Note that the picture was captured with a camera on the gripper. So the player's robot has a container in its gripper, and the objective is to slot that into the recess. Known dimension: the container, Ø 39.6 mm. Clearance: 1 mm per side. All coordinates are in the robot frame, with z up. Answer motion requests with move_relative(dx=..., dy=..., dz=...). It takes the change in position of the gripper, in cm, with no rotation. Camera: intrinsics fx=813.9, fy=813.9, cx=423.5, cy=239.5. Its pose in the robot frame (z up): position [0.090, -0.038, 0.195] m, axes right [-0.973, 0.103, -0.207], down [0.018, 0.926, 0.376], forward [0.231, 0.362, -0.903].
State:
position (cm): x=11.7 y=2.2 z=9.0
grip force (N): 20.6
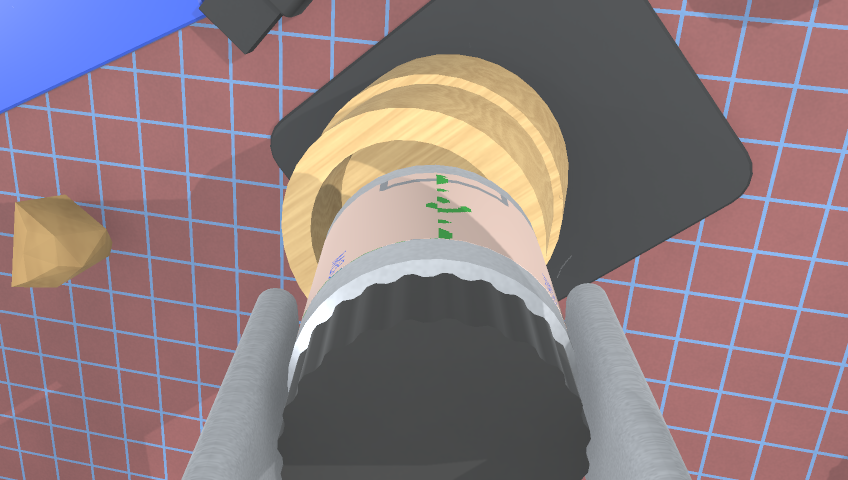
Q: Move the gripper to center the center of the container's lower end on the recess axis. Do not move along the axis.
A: move_relative(dx=0.7, dy=0.0, dz=0.0)
